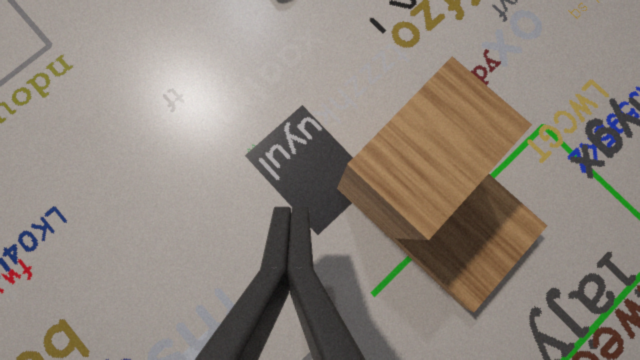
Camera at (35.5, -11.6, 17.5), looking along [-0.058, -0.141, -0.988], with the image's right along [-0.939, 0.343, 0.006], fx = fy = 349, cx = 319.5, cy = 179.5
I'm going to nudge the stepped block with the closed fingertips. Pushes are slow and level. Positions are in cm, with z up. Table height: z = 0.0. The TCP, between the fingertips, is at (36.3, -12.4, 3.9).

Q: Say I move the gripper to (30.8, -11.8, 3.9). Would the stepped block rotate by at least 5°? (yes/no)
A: no

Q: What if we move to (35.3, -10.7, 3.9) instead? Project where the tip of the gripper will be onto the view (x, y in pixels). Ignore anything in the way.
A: (328, 253)

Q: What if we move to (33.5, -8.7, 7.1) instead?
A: (416, 306)

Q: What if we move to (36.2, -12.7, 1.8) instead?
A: (293, 216)

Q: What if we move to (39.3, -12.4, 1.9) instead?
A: (231, 246)

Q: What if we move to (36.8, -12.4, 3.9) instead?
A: (278, 226)
